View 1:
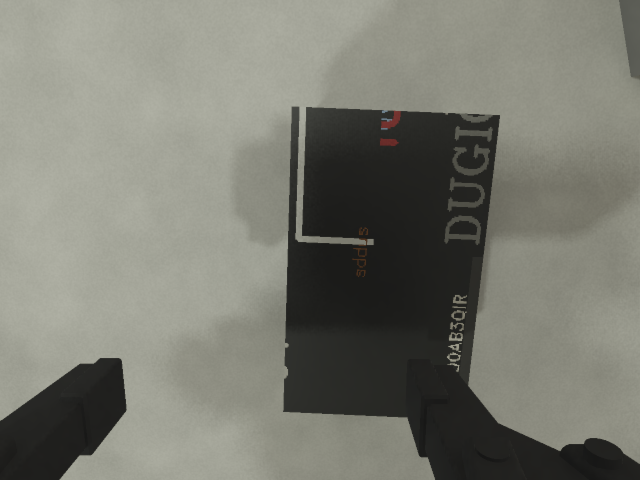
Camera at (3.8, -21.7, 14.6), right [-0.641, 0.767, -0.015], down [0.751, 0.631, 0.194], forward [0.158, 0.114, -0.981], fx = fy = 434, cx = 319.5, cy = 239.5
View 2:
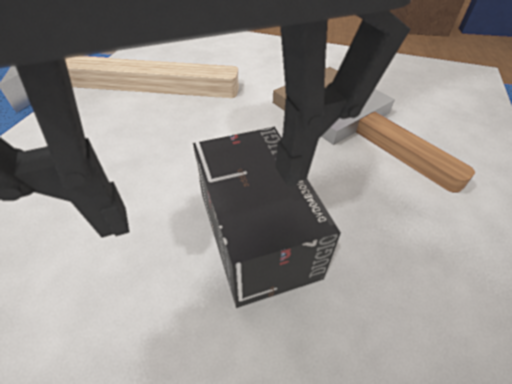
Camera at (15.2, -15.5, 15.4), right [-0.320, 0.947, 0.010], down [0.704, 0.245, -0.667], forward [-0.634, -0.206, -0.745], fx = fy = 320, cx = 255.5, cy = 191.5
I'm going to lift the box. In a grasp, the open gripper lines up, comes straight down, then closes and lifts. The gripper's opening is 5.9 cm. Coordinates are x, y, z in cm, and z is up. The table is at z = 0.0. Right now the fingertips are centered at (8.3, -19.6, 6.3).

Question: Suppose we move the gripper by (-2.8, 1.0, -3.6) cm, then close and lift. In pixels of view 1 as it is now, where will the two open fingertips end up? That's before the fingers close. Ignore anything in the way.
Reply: (268, 271) and (476, 271)

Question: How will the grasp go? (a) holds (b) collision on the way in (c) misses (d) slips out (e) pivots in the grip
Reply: a

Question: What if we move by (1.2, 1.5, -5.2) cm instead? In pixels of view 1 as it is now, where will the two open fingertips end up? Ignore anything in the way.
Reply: (210, 356) and (386, 357)

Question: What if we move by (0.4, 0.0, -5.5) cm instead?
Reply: (192, 308) and (367, 308)
